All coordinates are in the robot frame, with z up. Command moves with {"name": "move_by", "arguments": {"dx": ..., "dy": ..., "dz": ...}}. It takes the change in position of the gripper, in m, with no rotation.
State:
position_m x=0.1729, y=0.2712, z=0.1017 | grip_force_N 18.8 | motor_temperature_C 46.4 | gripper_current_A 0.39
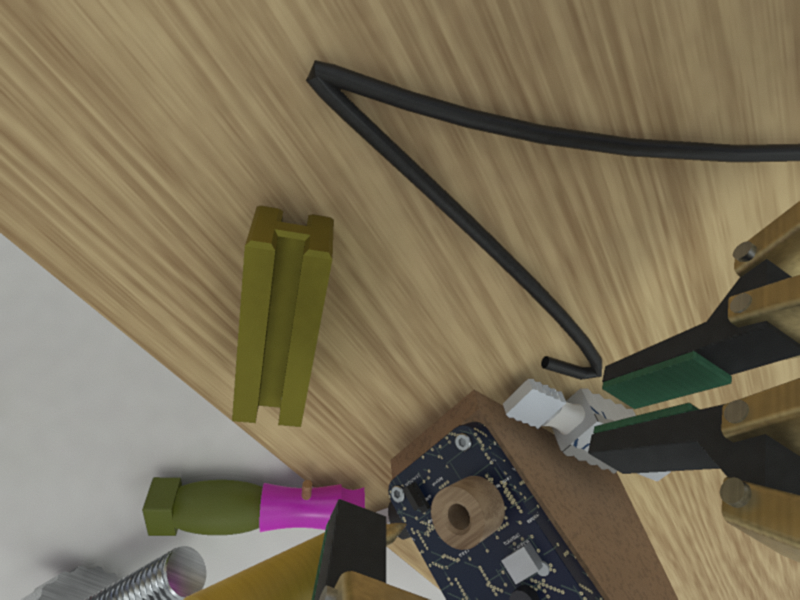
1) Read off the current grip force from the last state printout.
18.8 N
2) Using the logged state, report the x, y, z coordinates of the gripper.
x=0.1729, y=0.2712, z=0.1017
